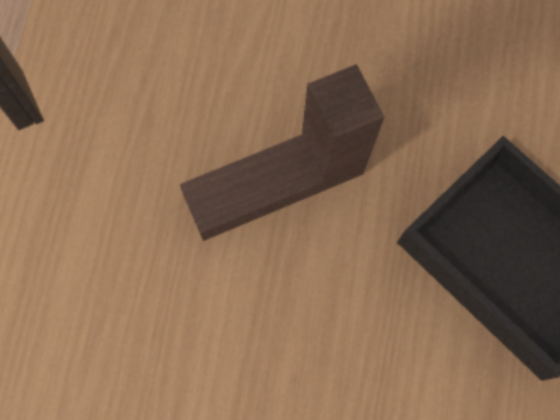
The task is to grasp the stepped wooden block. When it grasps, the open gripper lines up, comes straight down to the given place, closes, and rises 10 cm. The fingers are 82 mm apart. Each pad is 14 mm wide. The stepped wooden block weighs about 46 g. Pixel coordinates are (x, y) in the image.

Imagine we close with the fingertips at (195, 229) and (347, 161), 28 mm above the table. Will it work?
No
